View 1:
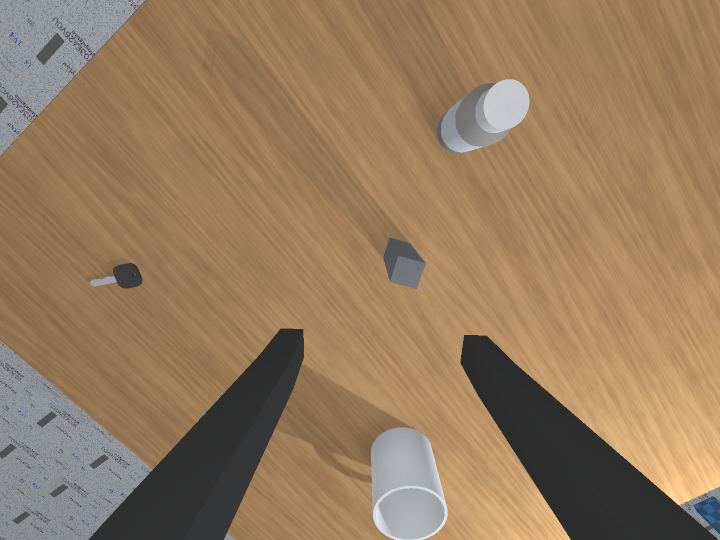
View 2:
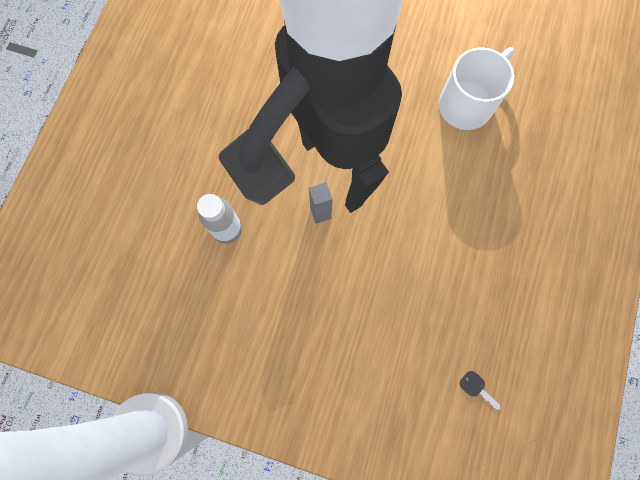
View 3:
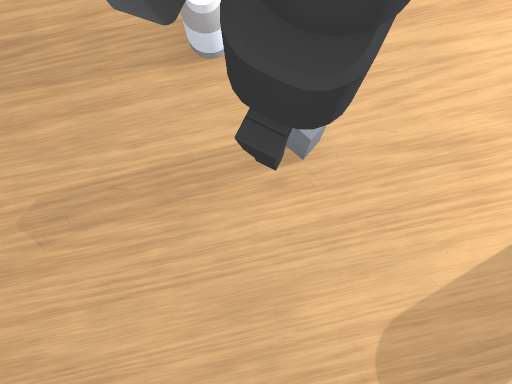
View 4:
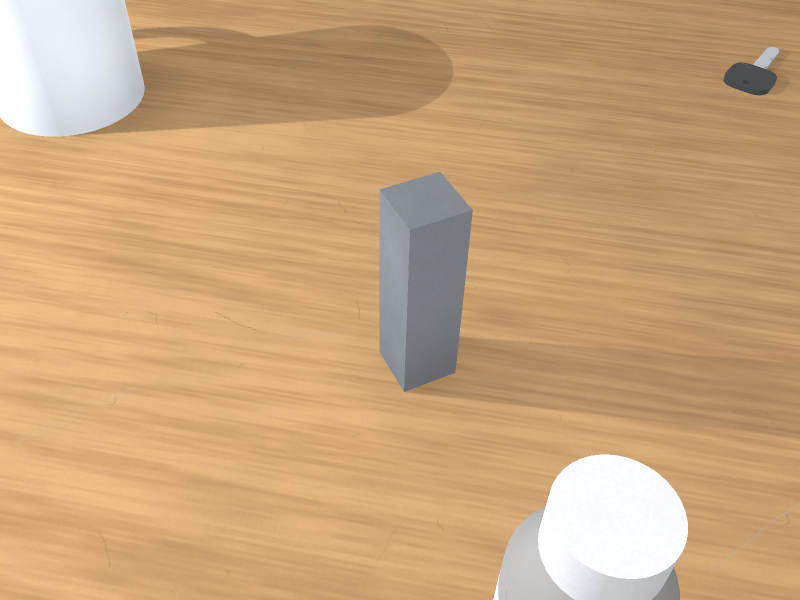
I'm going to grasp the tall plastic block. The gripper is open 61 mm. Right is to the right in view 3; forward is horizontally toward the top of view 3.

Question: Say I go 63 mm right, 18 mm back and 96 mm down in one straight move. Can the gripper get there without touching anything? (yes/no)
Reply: yes
